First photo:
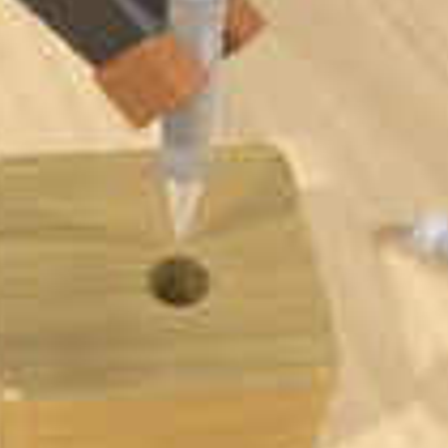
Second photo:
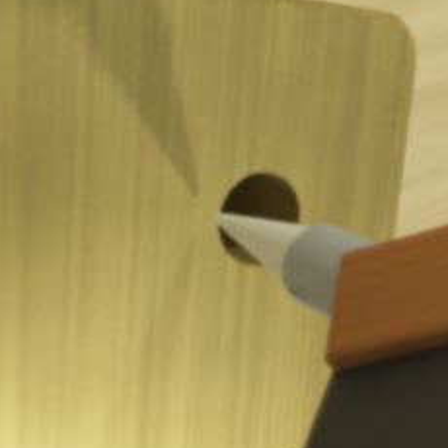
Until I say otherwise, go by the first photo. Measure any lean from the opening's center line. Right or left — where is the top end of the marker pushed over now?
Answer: It is pushed over to the left.
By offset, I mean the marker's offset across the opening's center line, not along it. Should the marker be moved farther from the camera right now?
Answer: No
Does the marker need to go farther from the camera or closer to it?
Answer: Closer to the camera, by 11 mm.
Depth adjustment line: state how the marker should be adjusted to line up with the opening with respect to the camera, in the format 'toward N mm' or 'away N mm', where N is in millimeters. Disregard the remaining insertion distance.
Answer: toward 11 mm
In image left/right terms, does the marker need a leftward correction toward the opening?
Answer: No
